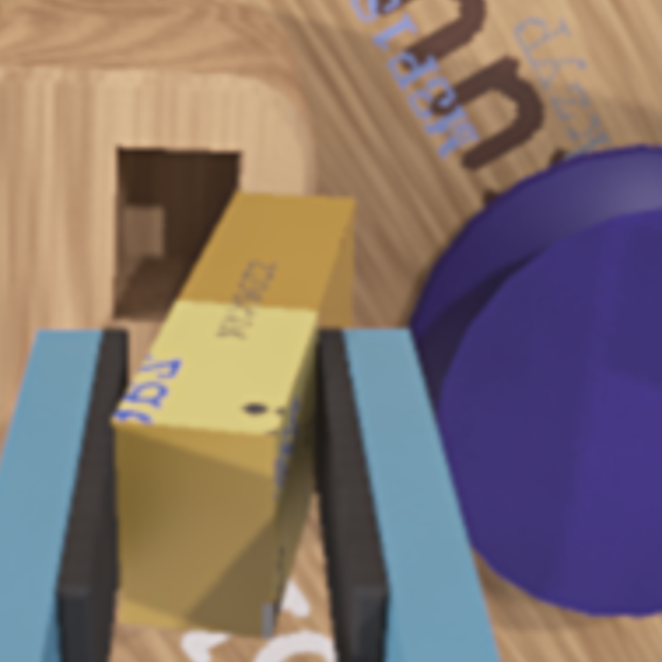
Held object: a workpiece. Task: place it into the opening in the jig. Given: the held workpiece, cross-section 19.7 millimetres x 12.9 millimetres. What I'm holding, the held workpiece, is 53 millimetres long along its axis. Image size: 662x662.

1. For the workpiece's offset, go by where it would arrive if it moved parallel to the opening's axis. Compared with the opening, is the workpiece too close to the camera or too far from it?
Too far
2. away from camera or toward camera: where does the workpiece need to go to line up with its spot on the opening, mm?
toward camera, 3 mm
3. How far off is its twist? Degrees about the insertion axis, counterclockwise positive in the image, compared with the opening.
+2
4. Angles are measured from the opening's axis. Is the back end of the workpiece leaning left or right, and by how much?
Left, 11°
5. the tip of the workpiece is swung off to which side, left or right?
right
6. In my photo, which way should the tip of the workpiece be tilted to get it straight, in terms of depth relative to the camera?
Away from the camera
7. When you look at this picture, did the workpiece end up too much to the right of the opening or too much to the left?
right
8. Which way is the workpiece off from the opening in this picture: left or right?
right
